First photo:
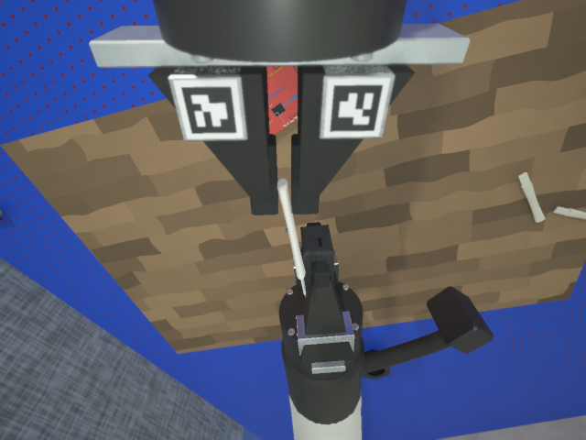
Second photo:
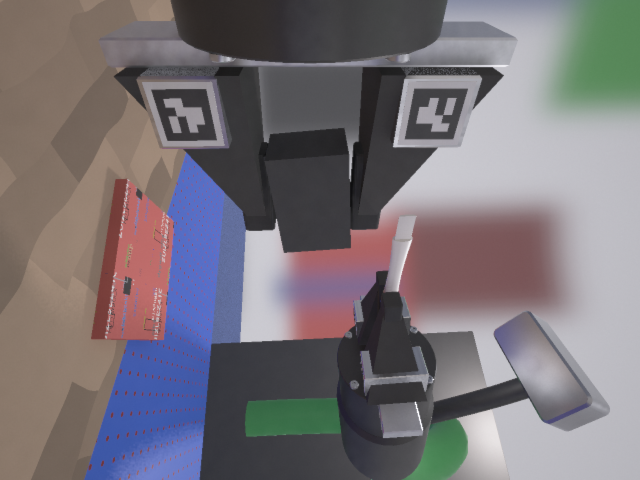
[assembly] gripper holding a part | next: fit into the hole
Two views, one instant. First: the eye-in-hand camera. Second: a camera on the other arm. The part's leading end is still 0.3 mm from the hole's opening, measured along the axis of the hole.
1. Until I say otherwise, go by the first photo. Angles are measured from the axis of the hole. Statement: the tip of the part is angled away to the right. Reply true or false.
true

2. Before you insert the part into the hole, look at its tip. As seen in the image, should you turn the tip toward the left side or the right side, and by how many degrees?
The left side, 4 degrees

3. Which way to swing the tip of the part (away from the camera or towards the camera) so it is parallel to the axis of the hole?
Away

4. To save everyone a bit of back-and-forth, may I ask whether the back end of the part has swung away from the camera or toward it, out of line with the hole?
Away

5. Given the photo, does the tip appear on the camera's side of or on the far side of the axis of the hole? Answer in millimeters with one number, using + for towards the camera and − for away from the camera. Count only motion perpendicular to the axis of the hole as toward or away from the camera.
33.1

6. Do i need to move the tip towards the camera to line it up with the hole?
No

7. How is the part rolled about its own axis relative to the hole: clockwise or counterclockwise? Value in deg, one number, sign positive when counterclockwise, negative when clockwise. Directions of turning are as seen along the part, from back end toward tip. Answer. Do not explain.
-1

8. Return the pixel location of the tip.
(304, 290)

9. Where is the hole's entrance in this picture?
(319, 241)

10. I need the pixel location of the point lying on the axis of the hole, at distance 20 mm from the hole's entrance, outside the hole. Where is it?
(318, 214)

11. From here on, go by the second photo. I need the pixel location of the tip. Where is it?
(407, 215)

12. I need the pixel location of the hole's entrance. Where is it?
(325, 239)

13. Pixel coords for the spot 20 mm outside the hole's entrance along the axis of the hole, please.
(328, 275)

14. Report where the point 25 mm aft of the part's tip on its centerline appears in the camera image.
(398, 256)

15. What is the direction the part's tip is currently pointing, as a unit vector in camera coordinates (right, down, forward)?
[-0.03, -0.69, -0.72]

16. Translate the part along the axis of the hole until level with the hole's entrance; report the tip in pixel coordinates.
(407, 214)

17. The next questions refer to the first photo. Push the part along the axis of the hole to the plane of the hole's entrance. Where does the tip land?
(304, 290)

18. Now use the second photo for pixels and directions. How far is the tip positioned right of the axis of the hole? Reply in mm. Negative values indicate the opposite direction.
30.7

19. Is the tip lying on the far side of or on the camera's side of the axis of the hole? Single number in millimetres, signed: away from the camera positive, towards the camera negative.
15.8

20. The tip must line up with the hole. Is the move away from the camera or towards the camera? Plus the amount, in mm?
Towards, 15.8 mm
